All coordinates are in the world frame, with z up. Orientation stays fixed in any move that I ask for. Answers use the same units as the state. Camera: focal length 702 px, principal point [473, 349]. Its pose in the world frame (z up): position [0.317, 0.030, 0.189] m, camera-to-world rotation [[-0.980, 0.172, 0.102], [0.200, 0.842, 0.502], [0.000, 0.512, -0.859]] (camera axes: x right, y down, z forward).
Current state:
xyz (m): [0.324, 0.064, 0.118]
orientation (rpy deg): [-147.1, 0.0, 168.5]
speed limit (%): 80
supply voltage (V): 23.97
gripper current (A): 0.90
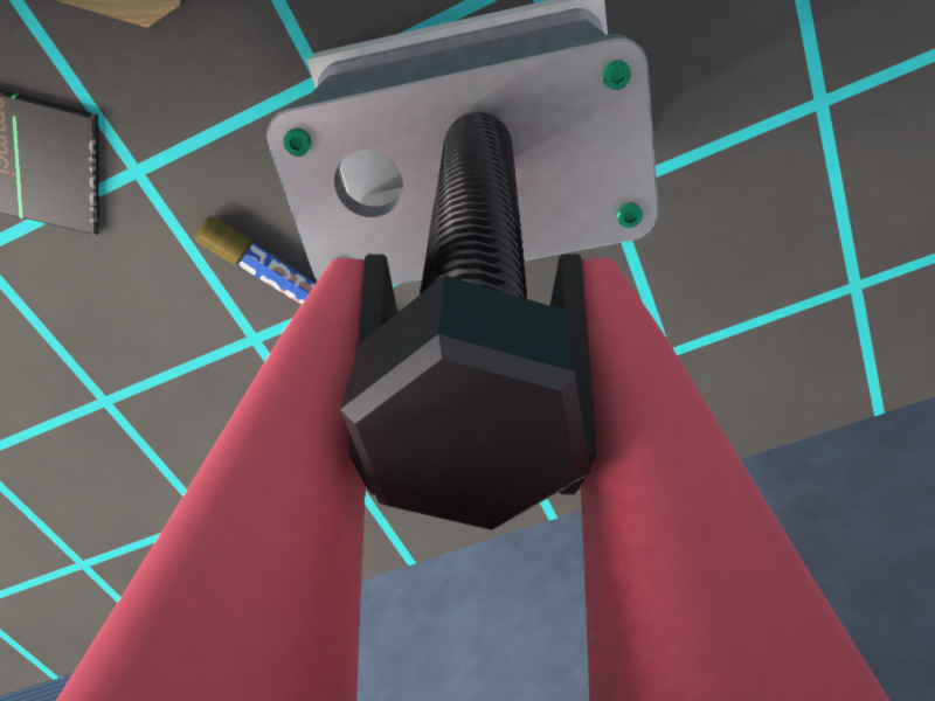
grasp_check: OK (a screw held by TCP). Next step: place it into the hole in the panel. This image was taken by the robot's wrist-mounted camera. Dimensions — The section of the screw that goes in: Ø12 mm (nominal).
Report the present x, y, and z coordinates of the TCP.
[0.324, 0.064, 0.118]
